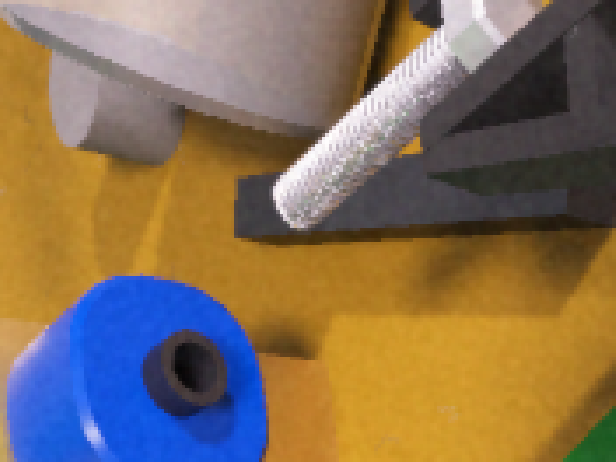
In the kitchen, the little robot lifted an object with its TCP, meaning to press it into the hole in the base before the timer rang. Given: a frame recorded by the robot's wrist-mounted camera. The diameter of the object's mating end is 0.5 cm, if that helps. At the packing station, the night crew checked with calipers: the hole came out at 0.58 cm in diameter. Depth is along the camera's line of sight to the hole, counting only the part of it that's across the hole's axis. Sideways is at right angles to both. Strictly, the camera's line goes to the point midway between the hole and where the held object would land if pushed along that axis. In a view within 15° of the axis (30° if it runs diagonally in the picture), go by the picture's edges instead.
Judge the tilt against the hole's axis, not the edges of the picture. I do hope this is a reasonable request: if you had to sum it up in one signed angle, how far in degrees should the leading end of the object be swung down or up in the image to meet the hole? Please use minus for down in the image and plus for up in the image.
+3°

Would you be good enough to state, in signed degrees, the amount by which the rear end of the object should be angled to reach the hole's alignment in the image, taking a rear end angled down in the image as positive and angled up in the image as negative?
+3°

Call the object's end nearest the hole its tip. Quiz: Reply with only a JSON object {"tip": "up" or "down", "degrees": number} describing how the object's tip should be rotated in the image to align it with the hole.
{"tip": "up", "degrees": 3}

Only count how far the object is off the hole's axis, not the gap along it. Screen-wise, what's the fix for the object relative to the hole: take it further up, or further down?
Take it further down on the screen.

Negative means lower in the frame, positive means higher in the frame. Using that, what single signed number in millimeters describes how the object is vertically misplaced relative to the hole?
+7 mm

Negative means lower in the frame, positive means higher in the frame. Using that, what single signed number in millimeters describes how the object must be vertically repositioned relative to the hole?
-7 mm

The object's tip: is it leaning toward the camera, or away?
toward

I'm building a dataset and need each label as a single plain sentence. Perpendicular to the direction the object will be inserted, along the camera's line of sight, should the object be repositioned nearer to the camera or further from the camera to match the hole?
It should be repositioned further from the camera.

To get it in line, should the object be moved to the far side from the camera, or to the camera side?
To the far side from the camera, 3 mm.

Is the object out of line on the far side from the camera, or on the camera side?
On the camera side, 3 mm.
